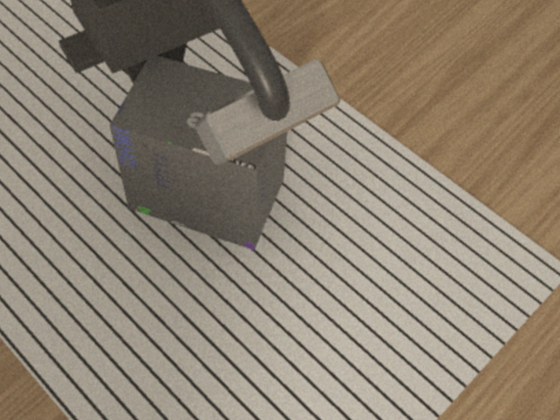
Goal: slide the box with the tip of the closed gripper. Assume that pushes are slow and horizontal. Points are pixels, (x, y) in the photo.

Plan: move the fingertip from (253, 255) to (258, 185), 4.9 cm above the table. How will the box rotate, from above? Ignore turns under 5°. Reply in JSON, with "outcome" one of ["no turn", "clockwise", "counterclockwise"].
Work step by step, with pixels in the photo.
In the photo, it goes mostly up.
The center of mass is at (204, 155). Projected to the push's height, it's at (203, 146).
The push's line passes right of the center of mass.
Pushing up, right of the center of mass, turns it counterclockwise.
Answer: {"outcome": "counterclockwise"}
